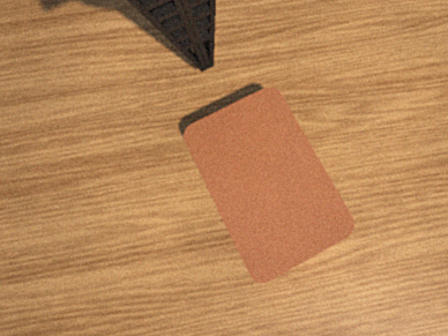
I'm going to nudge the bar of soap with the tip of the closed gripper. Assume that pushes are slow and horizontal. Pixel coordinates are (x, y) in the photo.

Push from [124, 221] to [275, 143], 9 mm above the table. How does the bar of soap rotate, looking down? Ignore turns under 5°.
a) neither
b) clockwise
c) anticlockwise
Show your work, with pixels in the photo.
In the photo, it goes mostly right.
The center of mass is at [266, 181].
The push's line passes above the center of mass.
Pushing right, above the center of mass, turns it clockwise.
Answer: b
